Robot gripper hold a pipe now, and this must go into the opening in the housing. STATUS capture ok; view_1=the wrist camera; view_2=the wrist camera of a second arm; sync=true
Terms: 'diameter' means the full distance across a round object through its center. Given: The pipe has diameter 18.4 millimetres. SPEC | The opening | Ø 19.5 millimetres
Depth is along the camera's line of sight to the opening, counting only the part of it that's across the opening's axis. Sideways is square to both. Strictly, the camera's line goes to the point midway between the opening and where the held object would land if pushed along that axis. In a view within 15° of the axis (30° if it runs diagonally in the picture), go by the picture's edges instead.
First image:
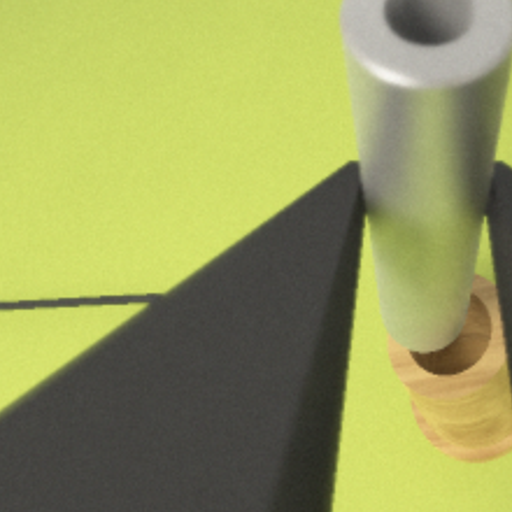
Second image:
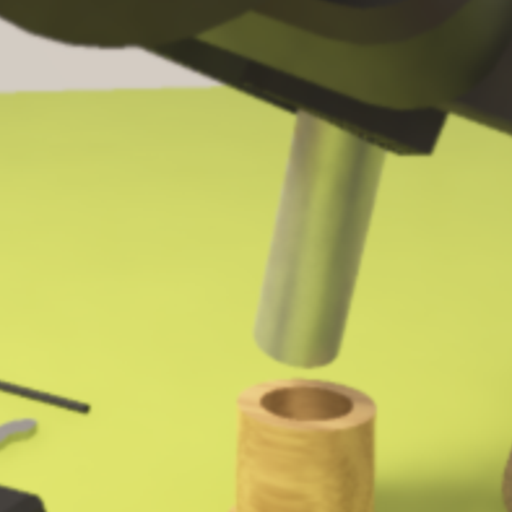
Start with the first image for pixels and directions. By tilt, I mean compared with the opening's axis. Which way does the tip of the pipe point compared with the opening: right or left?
Left
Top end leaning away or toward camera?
toward
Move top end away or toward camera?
away
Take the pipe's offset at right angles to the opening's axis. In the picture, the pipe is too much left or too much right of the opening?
Too much left
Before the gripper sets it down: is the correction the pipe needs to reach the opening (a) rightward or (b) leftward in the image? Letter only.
a
